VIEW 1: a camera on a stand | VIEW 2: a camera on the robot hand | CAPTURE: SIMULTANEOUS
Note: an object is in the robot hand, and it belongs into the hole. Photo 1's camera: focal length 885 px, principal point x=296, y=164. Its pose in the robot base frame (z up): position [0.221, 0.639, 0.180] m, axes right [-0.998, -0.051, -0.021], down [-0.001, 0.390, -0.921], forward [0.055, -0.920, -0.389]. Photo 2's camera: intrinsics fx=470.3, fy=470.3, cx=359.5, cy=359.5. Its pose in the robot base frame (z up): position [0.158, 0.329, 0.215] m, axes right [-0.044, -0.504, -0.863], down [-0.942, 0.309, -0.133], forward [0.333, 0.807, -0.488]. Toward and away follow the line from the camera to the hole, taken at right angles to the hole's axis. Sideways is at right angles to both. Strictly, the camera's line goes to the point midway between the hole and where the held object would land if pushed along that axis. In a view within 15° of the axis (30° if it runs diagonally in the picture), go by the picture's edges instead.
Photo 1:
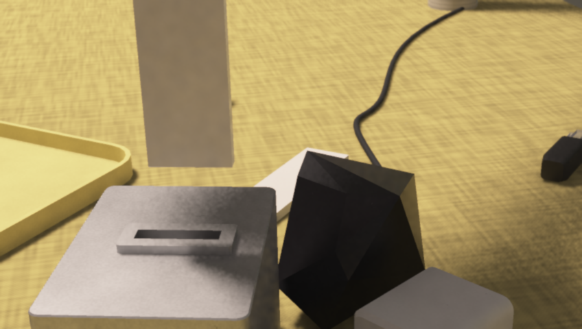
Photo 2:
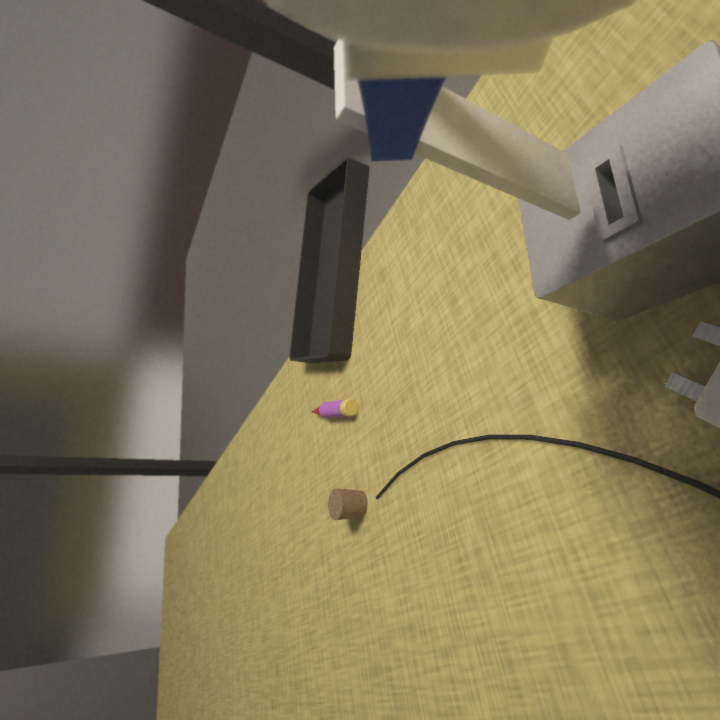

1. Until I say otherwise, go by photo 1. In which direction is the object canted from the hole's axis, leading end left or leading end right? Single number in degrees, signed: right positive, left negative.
0.0
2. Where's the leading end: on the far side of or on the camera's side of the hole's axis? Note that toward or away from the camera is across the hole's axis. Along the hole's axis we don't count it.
camera's side
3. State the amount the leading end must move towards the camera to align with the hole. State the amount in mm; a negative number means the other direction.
-2.2
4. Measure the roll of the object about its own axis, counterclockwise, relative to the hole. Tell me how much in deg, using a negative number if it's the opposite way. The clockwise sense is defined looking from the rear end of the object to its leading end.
0.0
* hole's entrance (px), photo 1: x=177, y=234
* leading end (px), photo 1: x=191, y=164
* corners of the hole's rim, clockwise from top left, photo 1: x=137, y=229, x=221, y=230, x=218, y=239, x=133, y=238
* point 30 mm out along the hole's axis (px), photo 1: x=170, y=141
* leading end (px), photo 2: x=568, y=186
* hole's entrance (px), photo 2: x=608, y=191
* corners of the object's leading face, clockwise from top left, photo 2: x=557, y=162, x=568, y=154, x=581, y=213, x=569, y=220
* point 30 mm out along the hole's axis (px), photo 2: x=555, y=164
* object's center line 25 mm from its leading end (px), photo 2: x=518, y=162
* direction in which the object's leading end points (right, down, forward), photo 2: [0.86, 0.13, 0.49]
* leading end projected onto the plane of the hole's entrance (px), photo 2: x=609, y=206
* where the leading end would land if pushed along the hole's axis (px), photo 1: x=196, y=236
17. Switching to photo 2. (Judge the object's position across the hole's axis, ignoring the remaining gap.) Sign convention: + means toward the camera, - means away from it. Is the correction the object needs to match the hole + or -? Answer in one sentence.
The correction is -.
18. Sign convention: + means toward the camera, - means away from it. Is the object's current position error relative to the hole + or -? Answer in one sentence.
The error is +.
